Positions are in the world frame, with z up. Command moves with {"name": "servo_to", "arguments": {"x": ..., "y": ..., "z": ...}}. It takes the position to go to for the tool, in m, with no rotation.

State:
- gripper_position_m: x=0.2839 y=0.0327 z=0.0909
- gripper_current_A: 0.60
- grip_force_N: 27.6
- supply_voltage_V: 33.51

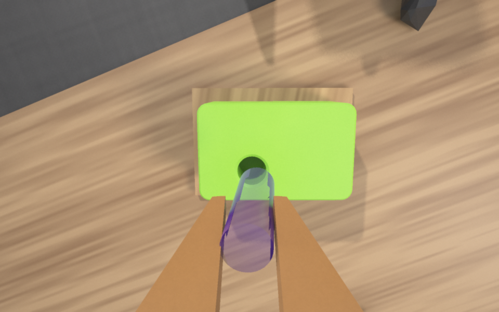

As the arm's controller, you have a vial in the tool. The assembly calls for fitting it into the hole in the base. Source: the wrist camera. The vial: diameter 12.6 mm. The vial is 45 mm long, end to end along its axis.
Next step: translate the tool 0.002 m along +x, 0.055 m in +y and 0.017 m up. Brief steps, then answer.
Now at x=0.2839 y=0.0327 z=0.0909
Move by x=0.0020 y=0.0550 z=0.0170
x: 0.2839 + 0.0020 = 0.2859
y: 0.0327 + 0.0550 = 0.0877
z: 0.0909 + 0.0170 = 0.1079
Answer: {"name": "servo_to", "arguments": {"x": 0.2859, "y": 0.0877, "z": 0.1079}}
